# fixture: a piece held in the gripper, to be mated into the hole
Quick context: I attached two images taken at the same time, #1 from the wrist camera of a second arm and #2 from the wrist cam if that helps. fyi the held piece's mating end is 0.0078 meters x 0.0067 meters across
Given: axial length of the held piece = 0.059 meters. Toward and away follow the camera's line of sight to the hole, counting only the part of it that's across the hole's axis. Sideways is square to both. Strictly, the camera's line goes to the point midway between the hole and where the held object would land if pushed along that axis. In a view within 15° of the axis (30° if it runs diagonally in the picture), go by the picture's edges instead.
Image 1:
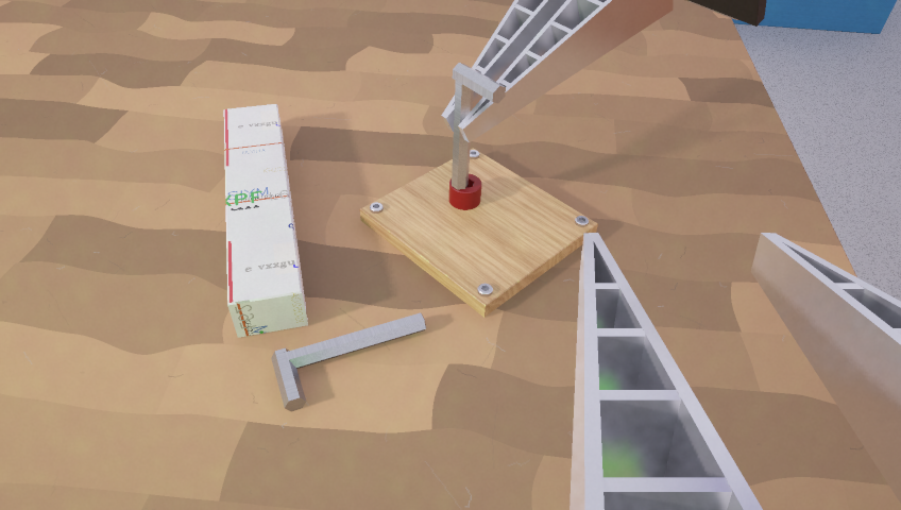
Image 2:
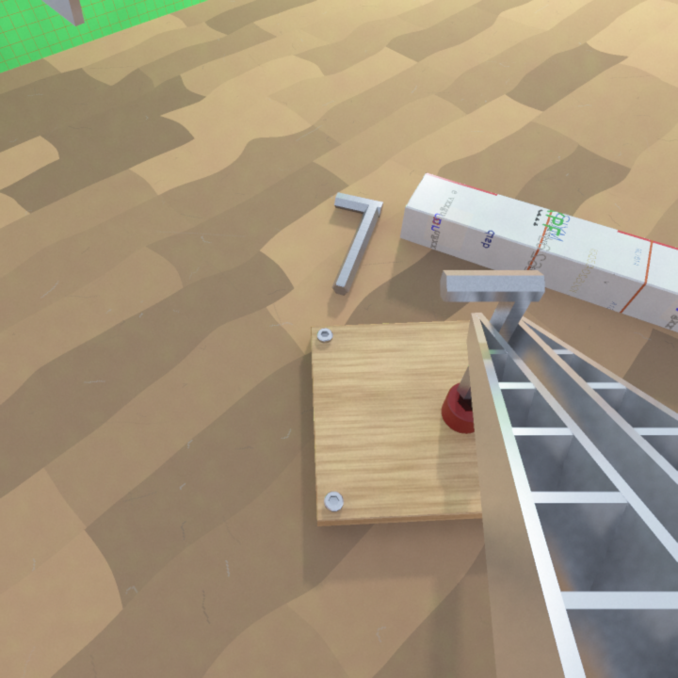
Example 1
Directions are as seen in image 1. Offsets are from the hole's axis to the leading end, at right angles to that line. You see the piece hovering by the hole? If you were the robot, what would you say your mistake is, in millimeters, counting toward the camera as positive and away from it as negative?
+2.7 mm
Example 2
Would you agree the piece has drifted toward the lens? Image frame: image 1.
Yes
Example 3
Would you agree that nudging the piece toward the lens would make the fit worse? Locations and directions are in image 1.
Yes
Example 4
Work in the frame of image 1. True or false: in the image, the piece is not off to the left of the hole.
False
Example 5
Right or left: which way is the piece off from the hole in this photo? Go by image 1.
It's off to the left.
